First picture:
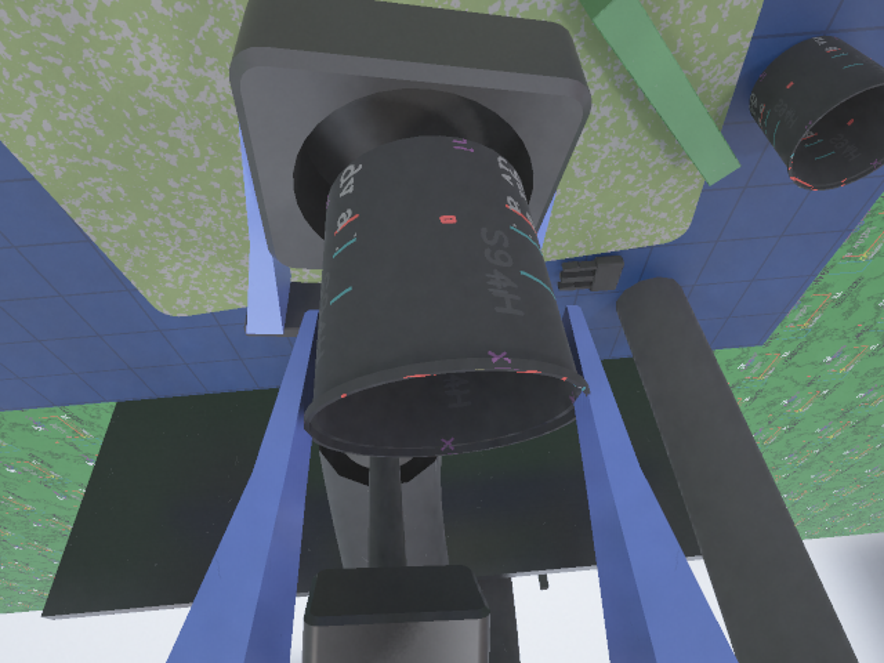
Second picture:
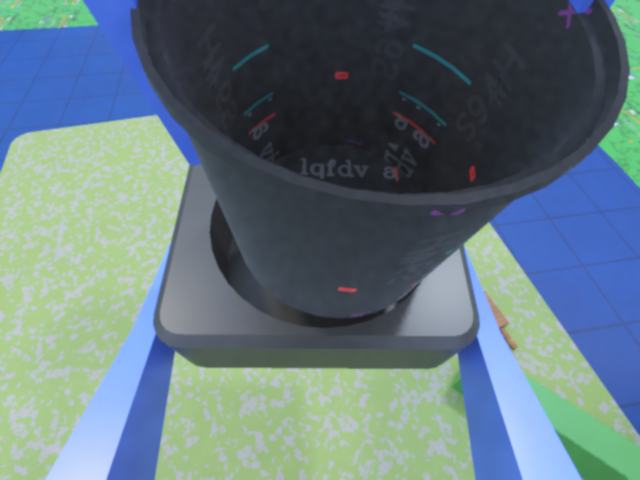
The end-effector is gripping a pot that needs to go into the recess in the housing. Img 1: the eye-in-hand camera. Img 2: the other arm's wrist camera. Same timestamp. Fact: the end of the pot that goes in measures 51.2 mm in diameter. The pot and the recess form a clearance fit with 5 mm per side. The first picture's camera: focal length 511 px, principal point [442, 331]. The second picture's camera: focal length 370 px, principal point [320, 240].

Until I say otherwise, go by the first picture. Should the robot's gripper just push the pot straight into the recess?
Not yet. Tilt the pot's back end 3° to the left and 5° nearer to the camera, pivoting on its leading end. Then guide it straight in.

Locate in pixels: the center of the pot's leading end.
[426, 212]

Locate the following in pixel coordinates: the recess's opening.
[415, 197]

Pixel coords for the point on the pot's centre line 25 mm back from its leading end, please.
[435, 294]

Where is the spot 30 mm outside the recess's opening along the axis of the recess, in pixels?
[418, 291]

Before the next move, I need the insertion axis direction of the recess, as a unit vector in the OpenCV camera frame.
[-0.05, -0.86, 0.51]

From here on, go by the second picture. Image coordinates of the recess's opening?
[323, 217]

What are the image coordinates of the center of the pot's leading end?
[336, 221]

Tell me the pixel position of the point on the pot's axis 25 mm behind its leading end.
[349, 161]

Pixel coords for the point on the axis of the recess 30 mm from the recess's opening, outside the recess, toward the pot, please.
[326, 134]

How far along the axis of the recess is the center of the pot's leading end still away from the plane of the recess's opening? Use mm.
2.5 mm

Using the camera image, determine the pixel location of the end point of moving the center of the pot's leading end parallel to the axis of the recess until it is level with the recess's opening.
[335, 226]

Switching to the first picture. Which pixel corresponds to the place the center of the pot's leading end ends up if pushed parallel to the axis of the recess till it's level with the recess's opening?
[426, 205]

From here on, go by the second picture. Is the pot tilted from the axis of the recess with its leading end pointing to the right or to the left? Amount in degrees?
3° left
